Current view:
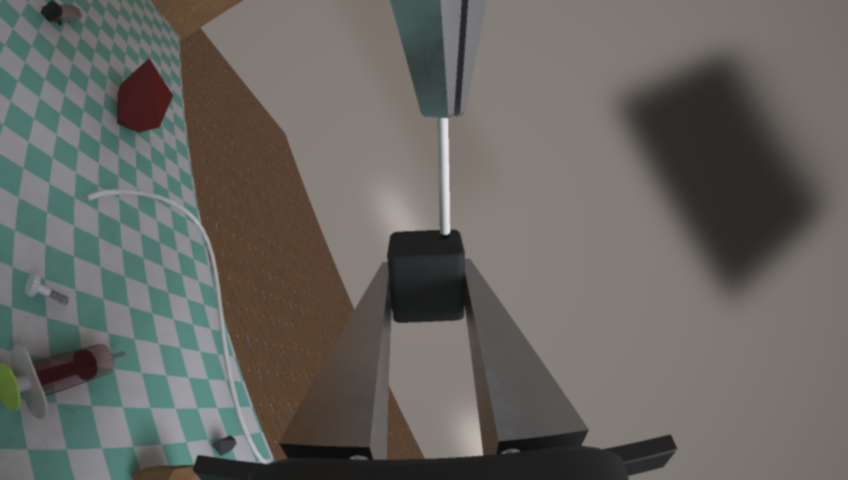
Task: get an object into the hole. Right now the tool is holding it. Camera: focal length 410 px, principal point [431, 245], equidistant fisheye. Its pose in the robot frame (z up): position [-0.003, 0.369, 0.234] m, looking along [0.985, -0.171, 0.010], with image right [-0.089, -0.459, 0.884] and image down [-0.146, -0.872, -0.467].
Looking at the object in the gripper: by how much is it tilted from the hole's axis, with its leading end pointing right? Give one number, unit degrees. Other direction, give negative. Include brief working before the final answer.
Leading end at [444, 233]
30 mm back along its center line: [443, 163]
If it were straight, that would be at [443, 163]
The difference has a component of 0.0 px right
At about 2.56 px/mm, that's 0.0 / 2.56 = 0.0 mm
Its rear end leans asin(0.0 / 30) = 0° that way
Answer: 0
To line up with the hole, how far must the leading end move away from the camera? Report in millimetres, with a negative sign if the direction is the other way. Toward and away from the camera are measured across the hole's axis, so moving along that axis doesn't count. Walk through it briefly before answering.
Leading end at [444, 233], hole at [442, 236]
Gap along the axis ≈ 1.1 mm
Pushed straight in, it lands at [444, 236]
Its miss has a component of 0.8 px farther from the camera
Scale that way ≈ 0.97 px/mm
Offset = 0.8 / 0.97 = 0.8 mm
Answer: -0.8
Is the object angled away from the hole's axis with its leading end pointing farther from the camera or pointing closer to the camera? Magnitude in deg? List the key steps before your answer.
If it were straight, the object would be seen about 66° from end-on
It's seen about 66° from end-on
Its rear end leans 66 - 66 = 0°
Answer: 0°
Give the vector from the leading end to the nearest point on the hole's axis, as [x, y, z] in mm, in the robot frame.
[-0.7, 0.2, -1.0]
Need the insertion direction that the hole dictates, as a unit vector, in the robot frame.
[0.28, -0.88, -0.39]
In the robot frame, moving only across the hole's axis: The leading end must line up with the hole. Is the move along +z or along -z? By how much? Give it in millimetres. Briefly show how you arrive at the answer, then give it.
Move right ≈ -0.9 mm, along [-0.12, -0.44, 0.89]
Move farther from the camera ≈ -0.8 mm, along [0.95, 0.21, 0.23]
z: -0.9 × 0.89 + -0.8 × 0.23 = -1.0 mm
Answer: -z, 1.0 mm
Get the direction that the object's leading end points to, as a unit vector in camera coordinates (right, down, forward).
[0.03, 0.90, 0.43]
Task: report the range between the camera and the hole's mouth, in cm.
17.1 cm
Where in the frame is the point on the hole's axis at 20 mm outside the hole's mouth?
[441, 191]
